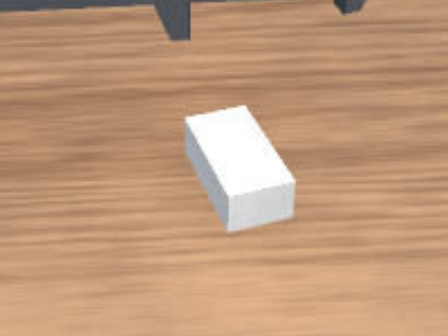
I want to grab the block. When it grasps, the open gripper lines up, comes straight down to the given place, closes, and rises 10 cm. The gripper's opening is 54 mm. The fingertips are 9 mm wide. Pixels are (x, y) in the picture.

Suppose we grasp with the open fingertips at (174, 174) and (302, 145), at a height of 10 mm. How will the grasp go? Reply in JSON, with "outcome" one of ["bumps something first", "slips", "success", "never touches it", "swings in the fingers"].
{"outcome": "success"}
